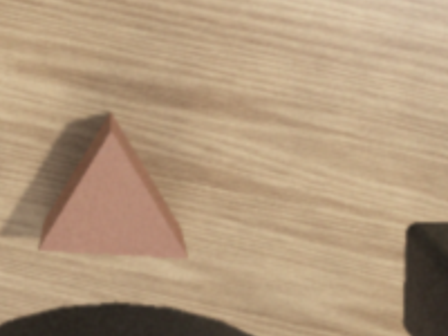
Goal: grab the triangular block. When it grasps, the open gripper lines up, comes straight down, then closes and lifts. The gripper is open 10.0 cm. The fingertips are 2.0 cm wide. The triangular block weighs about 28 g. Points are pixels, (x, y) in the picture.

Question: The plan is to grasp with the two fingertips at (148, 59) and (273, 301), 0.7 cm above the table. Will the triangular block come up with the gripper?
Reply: No
